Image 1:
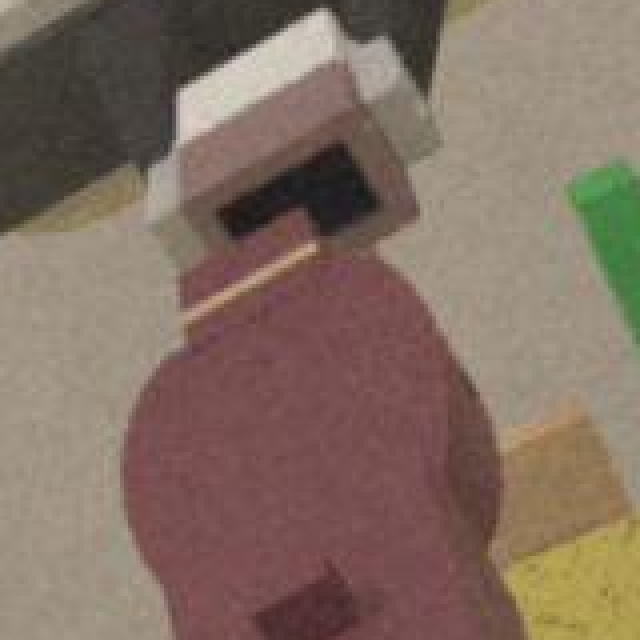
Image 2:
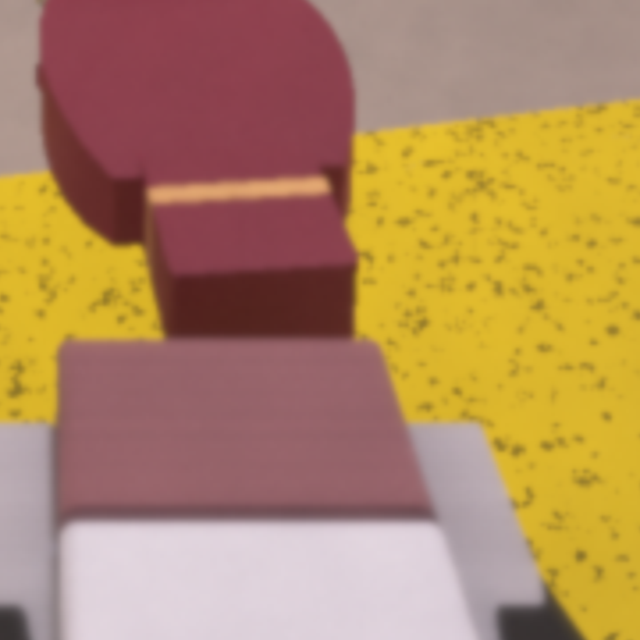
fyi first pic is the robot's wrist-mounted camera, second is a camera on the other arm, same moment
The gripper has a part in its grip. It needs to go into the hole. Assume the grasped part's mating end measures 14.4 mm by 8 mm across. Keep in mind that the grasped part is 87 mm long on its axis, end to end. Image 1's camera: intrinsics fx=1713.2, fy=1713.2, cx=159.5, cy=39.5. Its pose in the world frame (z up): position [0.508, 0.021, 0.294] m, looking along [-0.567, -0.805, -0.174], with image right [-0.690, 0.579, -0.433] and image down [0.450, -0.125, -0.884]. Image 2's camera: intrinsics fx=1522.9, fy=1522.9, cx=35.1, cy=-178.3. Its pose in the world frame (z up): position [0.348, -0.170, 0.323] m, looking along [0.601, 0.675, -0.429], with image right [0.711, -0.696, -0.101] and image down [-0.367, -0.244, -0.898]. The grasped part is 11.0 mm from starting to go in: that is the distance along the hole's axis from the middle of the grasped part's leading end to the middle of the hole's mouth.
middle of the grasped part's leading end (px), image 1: (258, 270)
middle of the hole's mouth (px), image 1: (299, 210)
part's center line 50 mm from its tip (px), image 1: (332, 557)
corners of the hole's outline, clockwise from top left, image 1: (217, 212), (341, 143), (381, 208), (259, 276)
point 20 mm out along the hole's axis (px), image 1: (313, 298)
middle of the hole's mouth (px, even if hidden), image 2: (214, 428)
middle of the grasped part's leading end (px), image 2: (264, 312)
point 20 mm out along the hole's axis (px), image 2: (187, 254)
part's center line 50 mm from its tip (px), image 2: (164, 15)
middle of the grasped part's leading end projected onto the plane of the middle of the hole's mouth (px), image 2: (287, 414)
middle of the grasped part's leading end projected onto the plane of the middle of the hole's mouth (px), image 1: (253, 224)
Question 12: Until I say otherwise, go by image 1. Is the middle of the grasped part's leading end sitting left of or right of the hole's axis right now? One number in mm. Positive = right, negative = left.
-5.0
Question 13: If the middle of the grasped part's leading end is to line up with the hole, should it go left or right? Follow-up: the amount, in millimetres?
right, 5.0 mm
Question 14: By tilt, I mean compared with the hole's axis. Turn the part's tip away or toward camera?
toward
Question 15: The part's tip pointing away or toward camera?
away
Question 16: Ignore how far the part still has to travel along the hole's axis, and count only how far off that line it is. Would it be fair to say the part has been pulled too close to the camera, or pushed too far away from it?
pushed
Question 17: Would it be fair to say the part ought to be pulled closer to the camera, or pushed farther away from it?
pulled
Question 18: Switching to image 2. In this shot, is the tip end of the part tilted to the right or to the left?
It's tilted to the right.
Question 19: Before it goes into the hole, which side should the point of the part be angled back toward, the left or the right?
It should be angled back toward the left.
